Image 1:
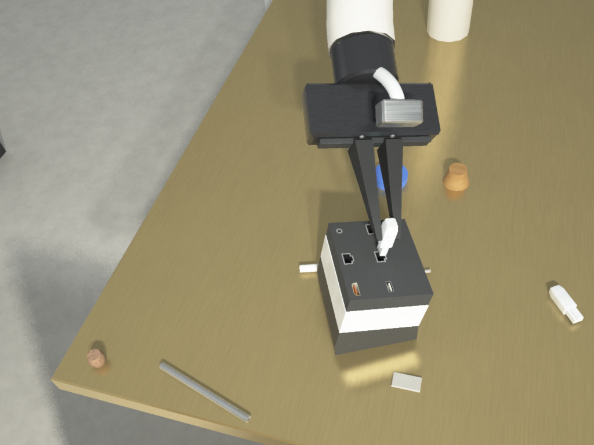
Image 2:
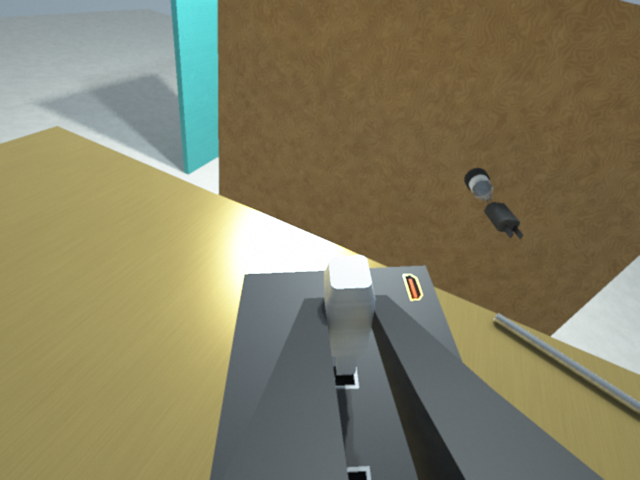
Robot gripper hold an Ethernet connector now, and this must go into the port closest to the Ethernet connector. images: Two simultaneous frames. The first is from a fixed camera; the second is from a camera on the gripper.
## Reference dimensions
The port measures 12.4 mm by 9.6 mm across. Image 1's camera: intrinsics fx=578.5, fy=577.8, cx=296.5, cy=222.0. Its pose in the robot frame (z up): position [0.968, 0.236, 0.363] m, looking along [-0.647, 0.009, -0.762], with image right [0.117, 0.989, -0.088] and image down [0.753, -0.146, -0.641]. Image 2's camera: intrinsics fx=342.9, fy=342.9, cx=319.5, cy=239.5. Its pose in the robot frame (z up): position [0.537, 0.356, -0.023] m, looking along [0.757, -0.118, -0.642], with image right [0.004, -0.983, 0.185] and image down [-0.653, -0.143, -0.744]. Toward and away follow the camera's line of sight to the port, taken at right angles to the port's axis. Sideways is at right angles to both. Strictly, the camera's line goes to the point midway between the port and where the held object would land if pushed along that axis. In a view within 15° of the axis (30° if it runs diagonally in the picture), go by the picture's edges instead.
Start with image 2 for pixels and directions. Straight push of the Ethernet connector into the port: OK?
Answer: Yes. It's lined up and straight, so slide it straight in.
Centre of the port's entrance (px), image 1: (379, 256)
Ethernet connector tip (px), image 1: (381, 251)
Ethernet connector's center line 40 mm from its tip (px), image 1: (390, 226)
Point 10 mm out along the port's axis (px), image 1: (381, 250)
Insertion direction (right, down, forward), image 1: [-0.11, 0.67, 0.74]
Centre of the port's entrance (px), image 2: (343, 369)
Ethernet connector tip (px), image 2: (344, 359)
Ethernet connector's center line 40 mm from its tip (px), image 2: (348, 286)
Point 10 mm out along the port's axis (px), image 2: (344, 355)
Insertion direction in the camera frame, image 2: [0.02, 0.75, 0.66]
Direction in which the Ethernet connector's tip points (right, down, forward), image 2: [0.02, 0.75, 0.66]
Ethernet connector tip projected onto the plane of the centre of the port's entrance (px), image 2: (343, 370)
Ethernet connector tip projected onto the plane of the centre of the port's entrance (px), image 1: (379, 256)
